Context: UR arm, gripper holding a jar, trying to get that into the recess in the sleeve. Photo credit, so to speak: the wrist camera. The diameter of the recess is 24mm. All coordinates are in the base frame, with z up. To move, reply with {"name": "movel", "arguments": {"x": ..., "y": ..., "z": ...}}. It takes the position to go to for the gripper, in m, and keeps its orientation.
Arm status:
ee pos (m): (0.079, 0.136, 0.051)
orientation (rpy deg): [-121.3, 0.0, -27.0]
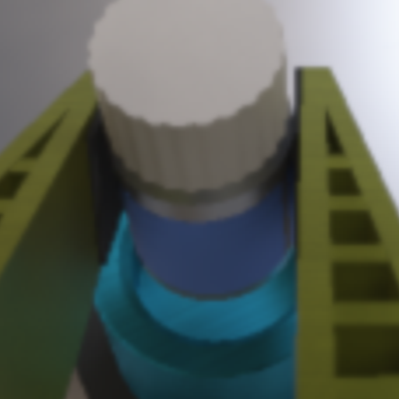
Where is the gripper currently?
(0.079, 0.136, 0.051)
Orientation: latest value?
[-121.3, 0.0, -27.0]
